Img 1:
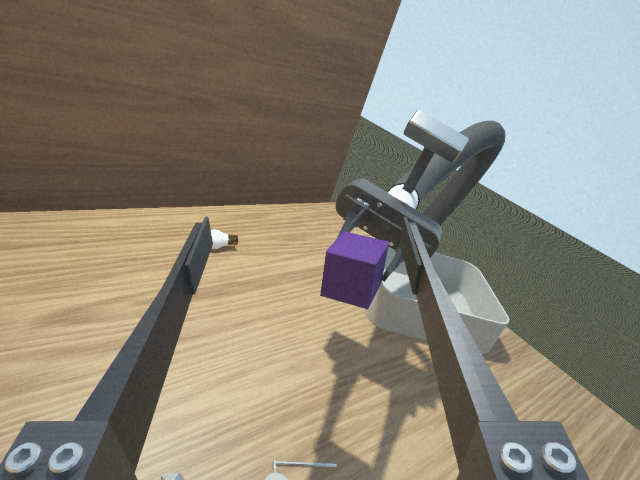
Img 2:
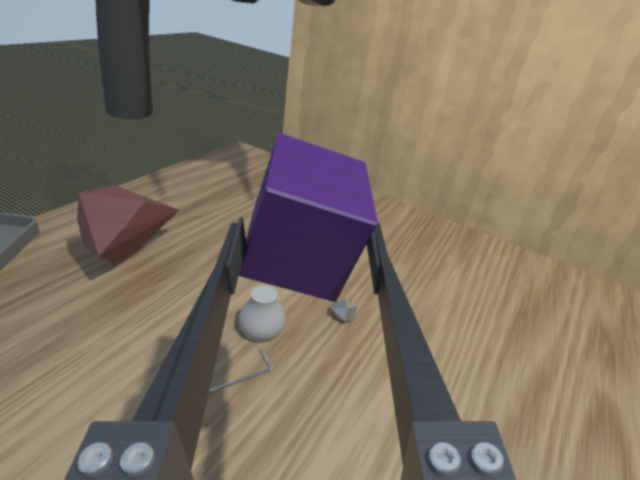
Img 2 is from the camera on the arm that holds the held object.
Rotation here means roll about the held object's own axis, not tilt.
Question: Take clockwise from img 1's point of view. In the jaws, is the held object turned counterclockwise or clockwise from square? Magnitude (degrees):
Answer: 20.1 degrees counterclockwise

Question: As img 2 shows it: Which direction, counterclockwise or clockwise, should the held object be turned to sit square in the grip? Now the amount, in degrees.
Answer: 20.1 degrees counterclockwise

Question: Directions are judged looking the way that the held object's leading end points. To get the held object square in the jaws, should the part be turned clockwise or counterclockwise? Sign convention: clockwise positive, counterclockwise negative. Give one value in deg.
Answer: -20.1
